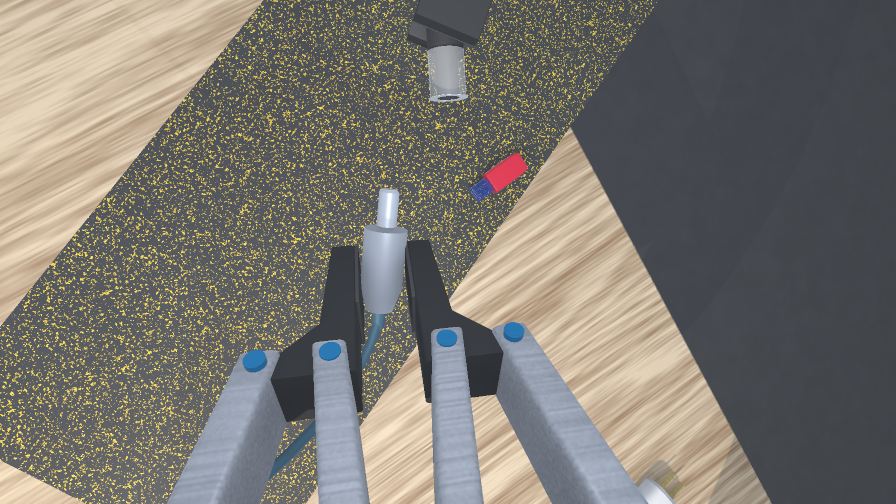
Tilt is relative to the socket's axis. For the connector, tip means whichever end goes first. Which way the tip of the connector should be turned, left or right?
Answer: It should be turned to the left.

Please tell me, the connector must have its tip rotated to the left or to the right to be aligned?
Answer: To the left.

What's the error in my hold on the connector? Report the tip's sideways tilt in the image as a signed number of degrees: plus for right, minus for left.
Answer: 10°

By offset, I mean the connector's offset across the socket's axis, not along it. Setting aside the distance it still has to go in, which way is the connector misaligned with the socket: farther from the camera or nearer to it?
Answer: Nearer

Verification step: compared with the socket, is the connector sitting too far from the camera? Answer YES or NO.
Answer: NO

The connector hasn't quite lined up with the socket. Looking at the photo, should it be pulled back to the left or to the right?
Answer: It should be pulled back to the right.

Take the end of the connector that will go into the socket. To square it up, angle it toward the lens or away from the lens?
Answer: Away from the lens

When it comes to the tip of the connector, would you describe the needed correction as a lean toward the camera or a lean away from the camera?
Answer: Away
